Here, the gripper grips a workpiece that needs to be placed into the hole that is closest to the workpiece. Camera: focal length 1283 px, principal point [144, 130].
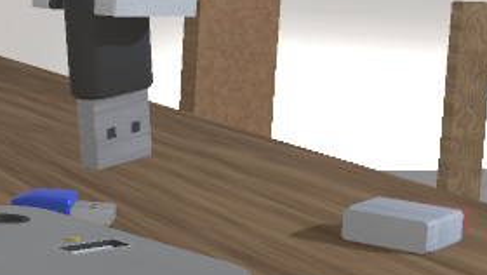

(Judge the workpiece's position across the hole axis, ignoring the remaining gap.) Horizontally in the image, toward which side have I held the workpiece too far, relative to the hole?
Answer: The right.

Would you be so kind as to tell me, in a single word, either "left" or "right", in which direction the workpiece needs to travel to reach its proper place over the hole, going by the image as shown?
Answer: left

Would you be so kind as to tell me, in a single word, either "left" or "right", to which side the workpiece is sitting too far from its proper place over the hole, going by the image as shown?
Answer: right

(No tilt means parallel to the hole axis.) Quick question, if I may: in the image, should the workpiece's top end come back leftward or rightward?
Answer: It should come back 7° rightward.

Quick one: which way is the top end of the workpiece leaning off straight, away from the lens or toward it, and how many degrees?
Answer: Toward the lens, 5°

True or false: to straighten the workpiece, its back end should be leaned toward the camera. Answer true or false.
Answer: false

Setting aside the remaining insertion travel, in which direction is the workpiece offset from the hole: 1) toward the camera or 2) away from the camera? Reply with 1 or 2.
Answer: 2

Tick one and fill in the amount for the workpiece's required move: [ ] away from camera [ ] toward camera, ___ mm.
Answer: Toward camera, 3 mm

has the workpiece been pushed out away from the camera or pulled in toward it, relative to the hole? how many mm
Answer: pushed out away from the camera, 3 mm
